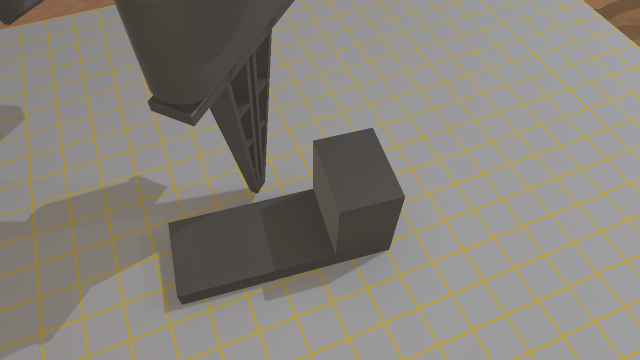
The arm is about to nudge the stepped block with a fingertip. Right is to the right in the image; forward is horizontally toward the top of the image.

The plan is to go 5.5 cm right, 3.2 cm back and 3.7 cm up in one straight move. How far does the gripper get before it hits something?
About 3.8 cm
